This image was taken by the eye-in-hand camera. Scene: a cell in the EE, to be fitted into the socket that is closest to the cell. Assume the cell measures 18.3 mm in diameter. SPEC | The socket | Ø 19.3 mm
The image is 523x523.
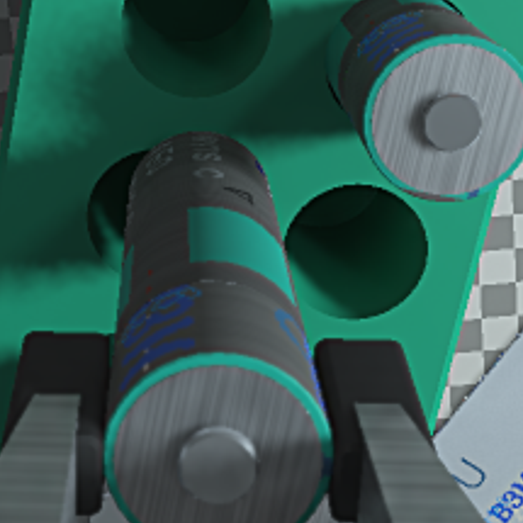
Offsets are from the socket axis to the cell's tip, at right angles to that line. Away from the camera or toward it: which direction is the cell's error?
Toward the camera.
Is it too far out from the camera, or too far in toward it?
Too far in toward the camera, 3.6 mm.
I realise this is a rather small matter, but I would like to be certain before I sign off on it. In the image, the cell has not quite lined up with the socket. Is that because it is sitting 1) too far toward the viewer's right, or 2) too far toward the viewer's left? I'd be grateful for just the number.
1
